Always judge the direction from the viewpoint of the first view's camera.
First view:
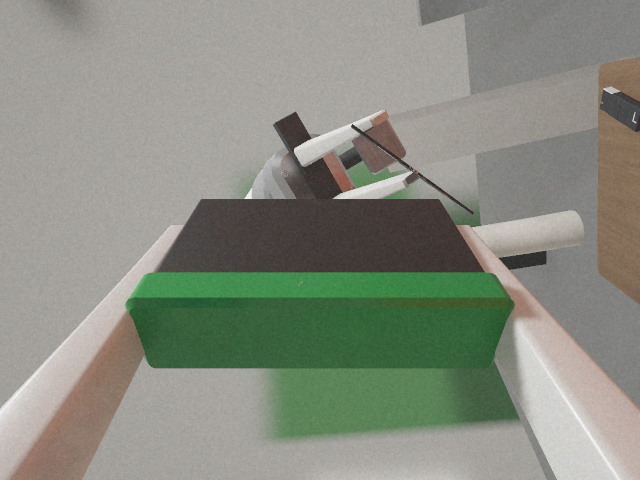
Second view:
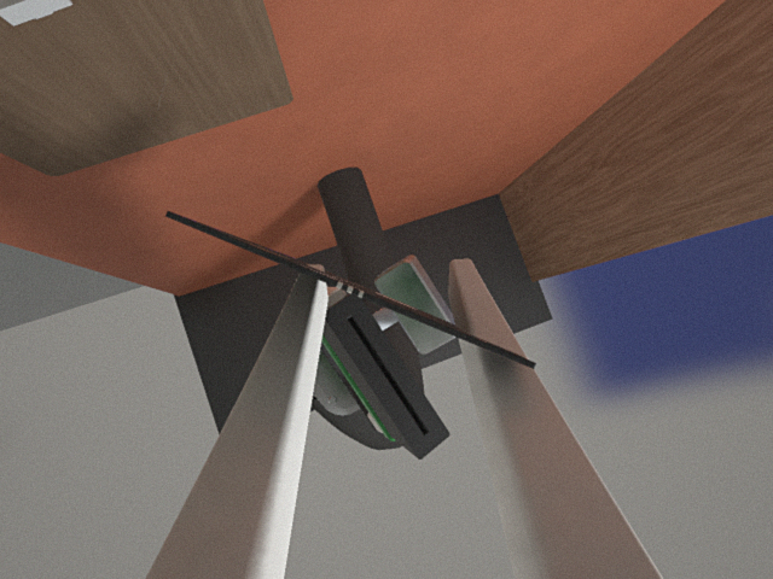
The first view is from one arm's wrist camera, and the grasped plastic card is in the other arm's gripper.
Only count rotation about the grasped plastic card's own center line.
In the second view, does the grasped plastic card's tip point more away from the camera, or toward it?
Away

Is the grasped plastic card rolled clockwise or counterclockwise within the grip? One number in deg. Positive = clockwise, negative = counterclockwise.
-25
